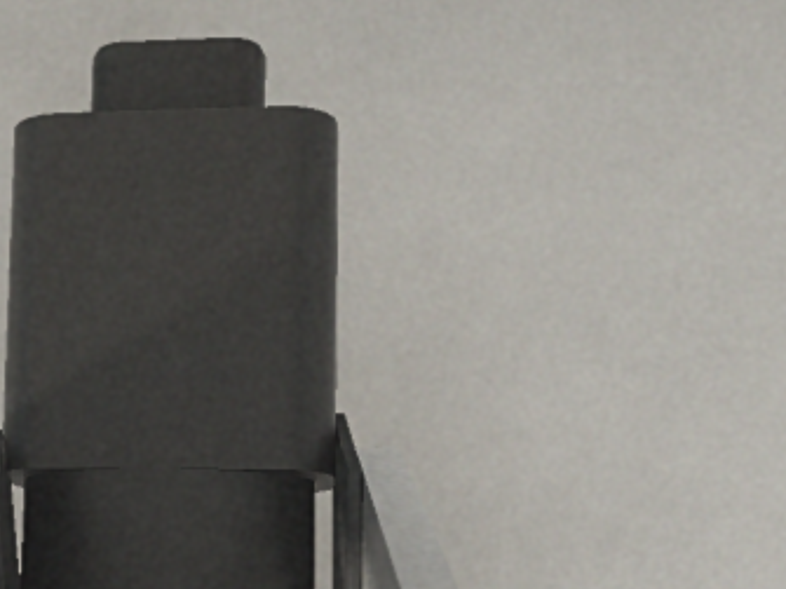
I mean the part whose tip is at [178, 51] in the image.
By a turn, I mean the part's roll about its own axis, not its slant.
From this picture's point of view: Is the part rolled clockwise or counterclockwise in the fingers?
counterclockwise

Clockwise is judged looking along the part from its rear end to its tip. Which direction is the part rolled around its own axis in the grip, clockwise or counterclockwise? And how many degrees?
5.5° counterclockwise

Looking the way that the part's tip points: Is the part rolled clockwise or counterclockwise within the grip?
counterclockwise
